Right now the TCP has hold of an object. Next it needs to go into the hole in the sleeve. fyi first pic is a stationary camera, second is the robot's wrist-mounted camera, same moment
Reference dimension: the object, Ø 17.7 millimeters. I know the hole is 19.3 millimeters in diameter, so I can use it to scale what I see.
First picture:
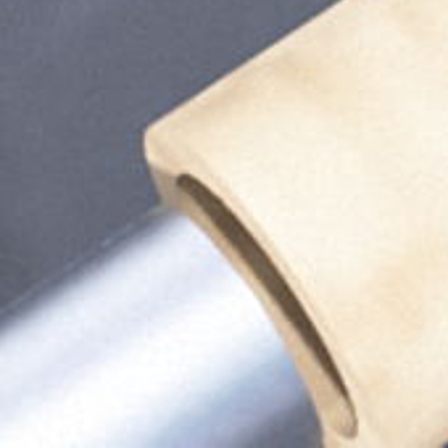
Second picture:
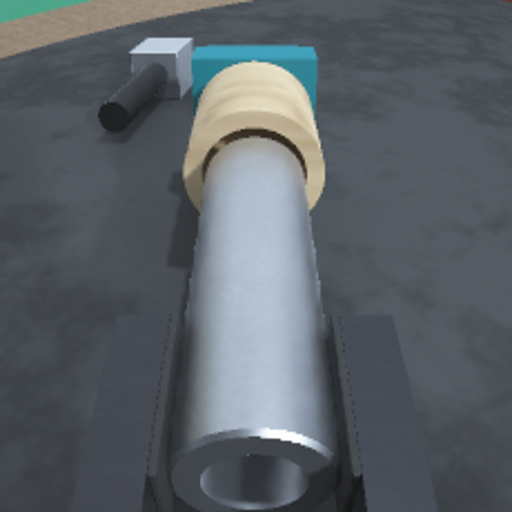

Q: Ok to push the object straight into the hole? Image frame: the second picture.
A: Yes. It's lined up and straight, so guide it straight in.
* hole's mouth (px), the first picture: [266, 306]
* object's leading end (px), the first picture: [240, 326]
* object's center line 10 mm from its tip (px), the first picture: [102, 419]
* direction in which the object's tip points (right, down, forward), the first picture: [0.79, -0.52, 0.32]
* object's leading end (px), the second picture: [254, 181]
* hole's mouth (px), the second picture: [254, 176]
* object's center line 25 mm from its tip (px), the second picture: [254, 265]
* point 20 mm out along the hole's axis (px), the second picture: [254, 237]
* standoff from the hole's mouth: 0.002 m
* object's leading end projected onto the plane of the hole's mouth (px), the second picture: [254, 176]
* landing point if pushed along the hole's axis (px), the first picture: [267, 308]
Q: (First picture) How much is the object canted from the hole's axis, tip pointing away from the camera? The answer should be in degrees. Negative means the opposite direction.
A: 0
